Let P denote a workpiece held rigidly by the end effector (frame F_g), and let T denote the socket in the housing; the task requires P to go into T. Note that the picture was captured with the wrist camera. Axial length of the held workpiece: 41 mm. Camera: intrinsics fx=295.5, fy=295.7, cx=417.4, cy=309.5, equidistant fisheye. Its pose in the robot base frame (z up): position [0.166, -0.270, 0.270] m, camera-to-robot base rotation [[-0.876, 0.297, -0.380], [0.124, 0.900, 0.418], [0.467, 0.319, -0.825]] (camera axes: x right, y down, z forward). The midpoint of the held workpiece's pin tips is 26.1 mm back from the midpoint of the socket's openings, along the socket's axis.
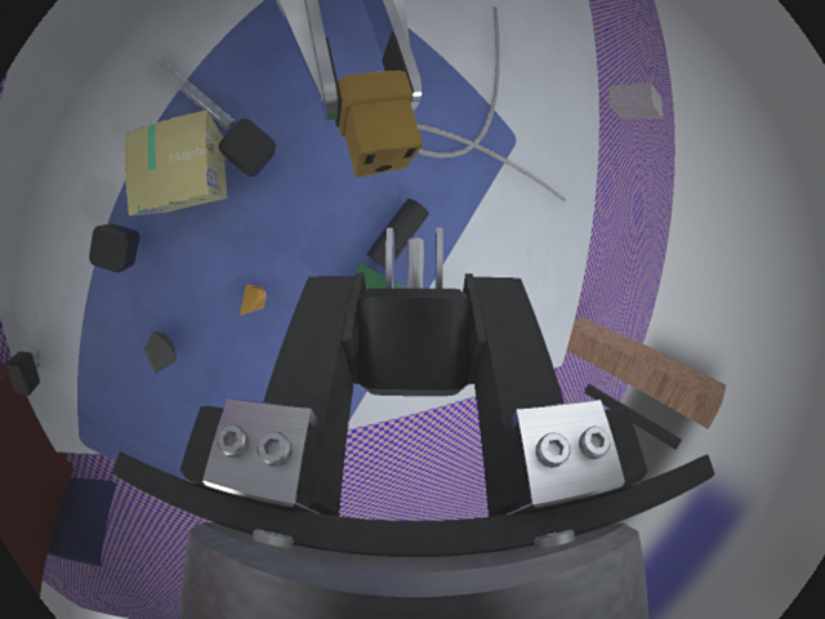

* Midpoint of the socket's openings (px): (386, 162)
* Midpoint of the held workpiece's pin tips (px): (415, 234)
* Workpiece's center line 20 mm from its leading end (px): (414, 305)
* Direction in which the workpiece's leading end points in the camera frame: [0.01, -1.00, -0.01]
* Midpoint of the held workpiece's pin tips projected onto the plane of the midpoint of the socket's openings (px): (392, 150)
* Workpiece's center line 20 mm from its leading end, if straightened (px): (432, 302)
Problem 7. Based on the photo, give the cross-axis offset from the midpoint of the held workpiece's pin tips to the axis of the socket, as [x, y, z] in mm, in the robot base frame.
[-1.4, 2.6, -8.8]
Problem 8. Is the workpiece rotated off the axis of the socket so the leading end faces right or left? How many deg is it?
Right, 15 deg
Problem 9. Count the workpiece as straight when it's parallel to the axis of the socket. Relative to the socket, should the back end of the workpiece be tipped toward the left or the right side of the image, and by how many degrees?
Toward the right side, 15 degrees
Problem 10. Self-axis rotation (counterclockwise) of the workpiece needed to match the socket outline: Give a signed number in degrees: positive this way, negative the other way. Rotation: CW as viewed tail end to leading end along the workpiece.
-16
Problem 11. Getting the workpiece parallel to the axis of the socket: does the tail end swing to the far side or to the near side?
Far side
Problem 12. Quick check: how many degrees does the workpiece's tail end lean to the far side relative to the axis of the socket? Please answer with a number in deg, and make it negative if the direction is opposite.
-10
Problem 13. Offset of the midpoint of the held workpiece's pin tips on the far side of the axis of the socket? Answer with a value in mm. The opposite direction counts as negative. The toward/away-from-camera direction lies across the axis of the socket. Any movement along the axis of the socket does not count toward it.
-9
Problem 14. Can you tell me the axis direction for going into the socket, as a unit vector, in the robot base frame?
[0.00, -0.96, -0.28]
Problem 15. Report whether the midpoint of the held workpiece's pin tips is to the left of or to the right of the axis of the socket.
Right
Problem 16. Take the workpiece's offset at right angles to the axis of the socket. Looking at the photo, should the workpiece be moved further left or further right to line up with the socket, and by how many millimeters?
Further left, 3 mm
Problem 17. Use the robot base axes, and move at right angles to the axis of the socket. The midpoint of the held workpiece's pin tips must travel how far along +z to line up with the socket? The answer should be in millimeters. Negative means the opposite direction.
-9
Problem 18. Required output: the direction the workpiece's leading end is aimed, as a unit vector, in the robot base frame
[-0.30, -0.90, -0.31]
